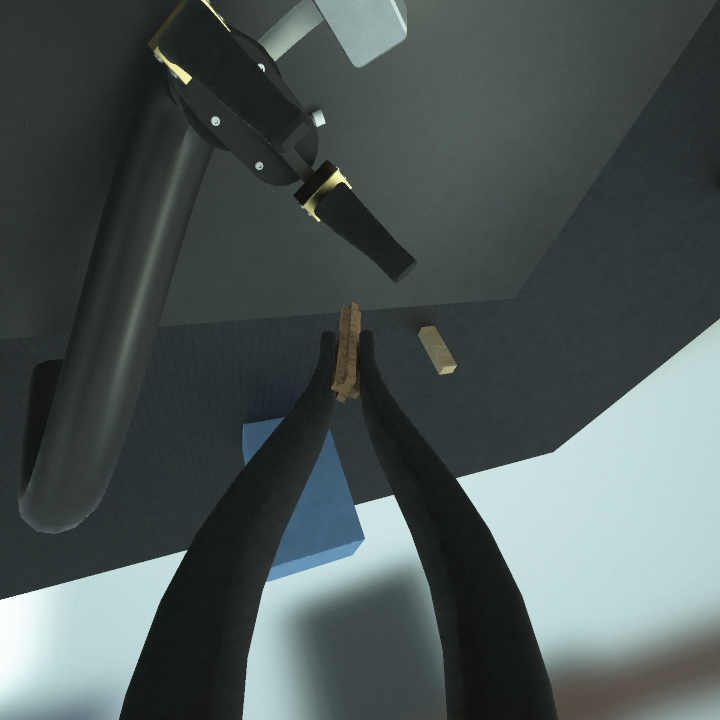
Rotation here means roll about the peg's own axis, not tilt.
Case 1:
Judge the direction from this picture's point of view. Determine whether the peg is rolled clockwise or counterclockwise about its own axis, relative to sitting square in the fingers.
clockwise
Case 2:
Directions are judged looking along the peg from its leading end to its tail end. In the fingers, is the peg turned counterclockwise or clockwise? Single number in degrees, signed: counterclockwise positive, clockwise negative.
27
